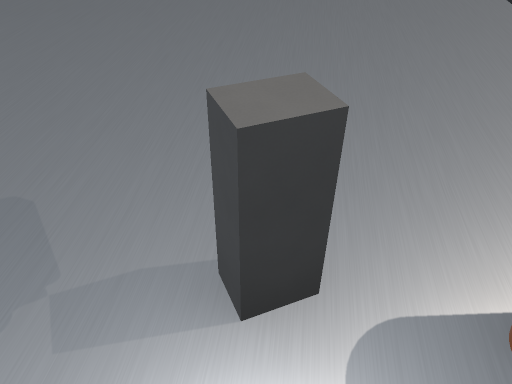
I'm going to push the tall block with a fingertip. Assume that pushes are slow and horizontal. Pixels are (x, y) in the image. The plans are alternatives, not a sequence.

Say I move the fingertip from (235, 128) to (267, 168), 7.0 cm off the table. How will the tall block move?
It starts to tip over.

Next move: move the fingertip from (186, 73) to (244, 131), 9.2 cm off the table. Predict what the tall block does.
It starts to tip over.
